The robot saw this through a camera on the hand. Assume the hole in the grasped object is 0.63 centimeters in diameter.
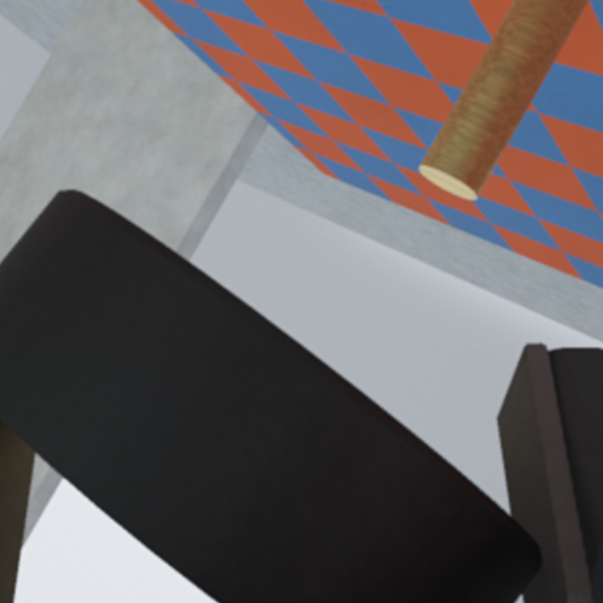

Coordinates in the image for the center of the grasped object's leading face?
(299, 369)

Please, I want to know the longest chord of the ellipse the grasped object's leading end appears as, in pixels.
609 px

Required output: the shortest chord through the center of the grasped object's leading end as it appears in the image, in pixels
35 px

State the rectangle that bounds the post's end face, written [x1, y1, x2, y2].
[418, 165, 477, 199]

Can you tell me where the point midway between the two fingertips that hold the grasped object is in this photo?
(268, 380)

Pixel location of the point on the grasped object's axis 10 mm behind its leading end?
(224, 467)

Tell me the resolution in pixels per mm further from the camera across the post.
2.7

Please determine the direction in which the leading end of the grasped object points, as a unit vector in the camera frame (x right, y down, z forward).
[0.61, -0.79, 0.10]

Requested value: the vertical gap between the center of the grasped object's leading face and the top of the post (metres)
0.0201 m

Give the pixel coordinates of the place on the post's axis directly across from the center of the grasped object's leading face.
(331, 388)

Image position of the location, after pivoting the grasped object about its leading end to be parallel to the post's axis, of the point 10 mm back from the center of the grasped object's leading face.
(238, 475)

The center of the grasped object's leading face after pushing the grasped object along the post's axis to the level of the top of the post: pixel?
(418, 160)

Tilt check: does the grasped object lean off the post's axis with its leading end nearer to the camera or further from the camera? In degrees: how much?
Further, 3 deg

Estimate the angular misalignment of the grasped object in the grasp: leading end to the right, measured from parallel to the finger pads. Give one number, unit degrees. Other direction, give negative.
38

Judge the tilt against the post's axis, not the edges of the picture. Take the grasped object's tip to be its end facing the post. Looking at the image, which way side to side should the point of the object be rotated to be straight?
Left

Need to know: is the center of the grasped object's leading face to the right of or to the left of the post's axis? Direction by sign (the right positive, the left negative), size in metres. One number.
-0.0031

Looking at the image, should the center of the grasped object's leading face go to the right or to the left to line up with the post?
Right

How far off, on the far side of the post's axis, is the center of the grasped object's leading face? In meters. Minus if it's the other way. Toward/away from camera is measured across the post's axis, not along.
-0.0019

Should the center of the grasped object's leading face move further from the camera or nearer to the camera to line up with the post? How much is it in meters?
Further, 0.0019 m

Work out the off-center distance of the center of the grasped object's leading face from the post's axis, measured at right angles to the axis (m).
0.0036 m
